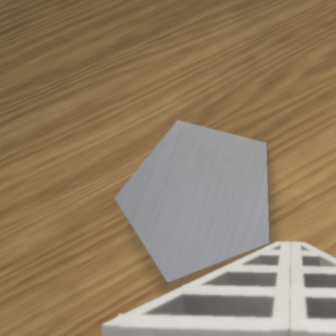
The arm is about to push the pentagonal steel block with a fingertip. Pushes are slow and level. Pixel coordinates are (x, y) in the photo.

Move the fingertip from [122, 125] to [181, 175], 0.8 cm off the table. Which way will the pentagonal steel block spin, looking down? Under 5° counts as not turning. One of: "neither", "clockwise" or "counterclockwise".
neither
